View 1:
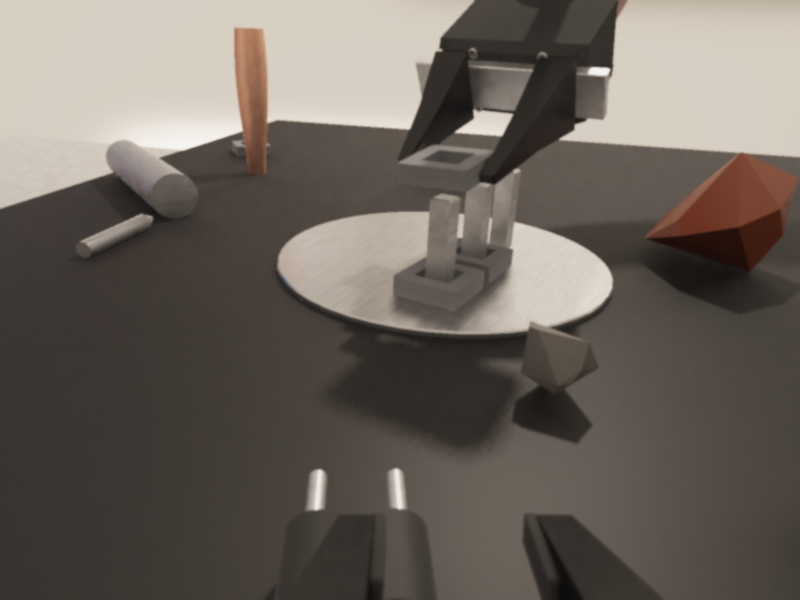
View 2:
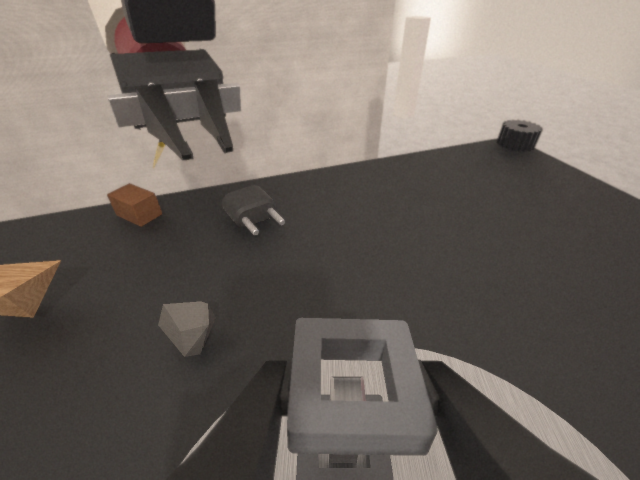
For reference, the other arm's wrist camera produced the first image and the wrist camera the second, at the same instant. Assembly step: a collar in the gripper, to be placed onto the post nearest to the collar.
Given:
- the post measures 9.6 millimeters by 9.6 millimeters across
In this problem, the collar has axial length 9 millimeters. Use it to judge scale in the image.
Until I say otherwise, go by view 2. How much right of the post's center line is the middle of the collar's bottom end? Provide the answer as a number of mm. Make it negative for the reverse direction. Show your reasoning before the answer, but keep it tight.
Lower end at [353, 388], post at [348, 391]
Gap along the axis ≈ 7.5 mm
Pushed straight on, it lands at [351, 402]
Its miss has a component of 4.8 px right
Scale that way ≈ 3.69 px/mm
Offset = 4.8 / 3.69 = 1.3 mm
=> +1.3

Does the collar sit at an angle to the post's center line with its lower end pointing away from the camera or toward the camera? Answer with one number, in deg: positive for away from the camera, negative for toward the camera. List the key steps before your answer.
If it were straight, the collar would be seen about 26° from end-on
It's seen about 33° from end-on
Its upper end leans 33 - 26 = 7° away from the camera, so its lower end points toward the camera
=> -7

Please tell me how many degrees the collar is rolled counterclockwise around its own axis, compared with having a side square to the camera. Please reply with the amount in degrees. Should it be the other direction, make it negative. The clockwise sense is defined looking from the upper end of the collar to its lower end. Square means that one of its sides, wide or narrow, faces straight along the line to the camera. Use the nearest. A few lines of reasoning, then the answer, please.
Across its lower end, its midline runs from [292, 387] to [413, 390]
Square to the camera, that would run from [294, 375] to [415, 402]
So it's rolled about 12° counterclockwise
=> +12

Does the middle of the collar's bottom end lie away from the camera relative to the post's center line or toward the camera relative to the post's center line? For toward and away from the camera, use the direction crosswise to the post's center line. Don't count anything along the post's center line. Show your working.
View 2: lower end at [353, 388], post at [348, 391]
View 1: lower end at [448, 177], post at [445, 196]
Let g be the gap along the axis, d the offset away from view 2's camera, and s the offset to the right in view 2
s ≈ 1.3 mm
In view 2 it looks 0.7 mm out along the axis: 0.44 g + 0.9 d - 0.01 s = 0.7
In view 1 it looks 8.1 mm out along the axis: 0.97 g - 0.2 d + 0.14 s = 8.1
Solving: g = 7.6 mm, d = -2.9 mm
=> Toward

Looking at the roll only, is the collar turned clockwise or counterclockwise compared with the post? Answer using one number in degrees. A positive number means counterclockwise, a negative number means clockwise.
0
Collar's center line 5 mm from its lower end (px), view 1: [448, 165]
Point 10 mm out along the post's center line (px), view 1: [447, 173]
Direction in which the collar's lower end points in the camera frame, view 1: [0.05, 0.88, 0.48]
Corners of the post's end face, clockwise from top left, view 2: [333, 377], [360, 377], [363, 405], [334, 405]
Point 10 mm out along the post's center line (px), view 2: [349, 372]
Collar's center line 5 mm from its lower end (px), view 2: [355, 376]
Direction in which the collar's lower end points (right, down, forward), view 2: [-0.04, 0.84, 0.55]
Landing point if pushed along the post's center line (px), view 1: [447, 195]

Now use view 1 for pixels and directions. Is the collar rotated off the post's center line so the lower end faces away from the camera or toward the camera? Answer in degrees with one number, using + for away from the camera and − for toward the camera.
+5
